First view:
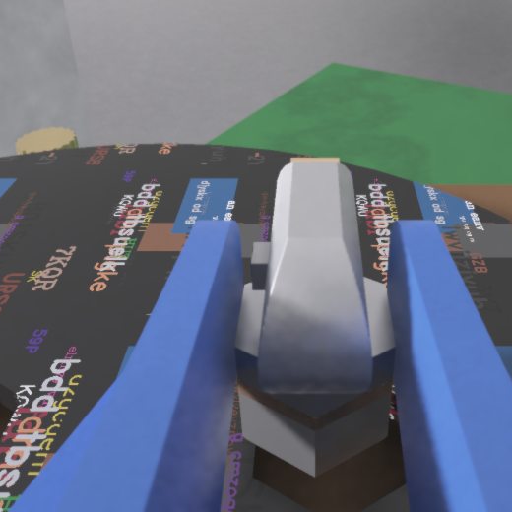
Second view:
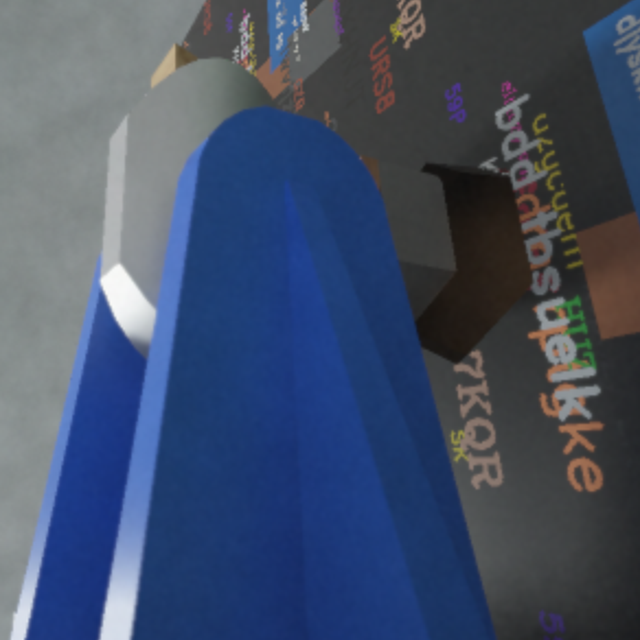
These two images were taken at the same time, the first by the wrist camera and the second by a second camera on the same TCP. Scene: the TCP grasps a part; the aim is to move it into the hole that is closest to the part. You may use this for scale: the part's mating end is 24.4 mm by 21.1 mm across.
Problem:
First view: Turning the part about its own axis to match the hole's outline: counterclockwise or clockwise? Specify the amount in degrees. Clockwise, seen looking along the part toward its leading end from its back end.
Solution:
0 degrees
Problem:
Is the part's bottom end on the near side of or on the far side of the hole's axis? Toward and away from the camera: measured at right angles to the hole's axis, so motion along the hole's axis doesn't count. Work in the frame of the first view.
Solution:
Far side
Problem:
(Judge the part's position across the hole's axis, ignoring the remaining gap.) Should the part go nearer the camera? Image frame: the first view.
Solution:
Yes
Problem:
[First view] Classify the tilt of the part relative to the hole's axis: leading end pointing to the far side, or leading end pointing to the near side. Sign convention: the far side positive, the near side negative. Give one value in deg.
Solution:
0
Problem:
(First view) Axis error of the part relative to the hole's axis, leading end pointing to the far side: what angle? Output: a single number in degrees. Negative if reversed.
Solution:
0
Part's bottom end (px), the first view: [315, 406]
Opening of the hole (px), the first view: [333, 434]
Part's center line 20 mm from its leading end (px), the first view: [315, 308]
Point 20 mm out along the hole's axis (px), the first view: [335, 342]
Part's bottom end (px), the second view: [391, 251]
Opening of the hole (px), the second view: [440, 256]
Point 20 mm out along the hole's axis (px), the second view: [315, 231]
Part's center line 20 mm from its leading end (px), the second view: [260, 225]
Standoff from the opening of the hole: 6 mm
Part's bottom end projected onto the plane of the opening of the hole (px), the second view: [423, 258]
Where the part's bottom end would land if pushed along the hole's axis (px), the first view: [315, 430]
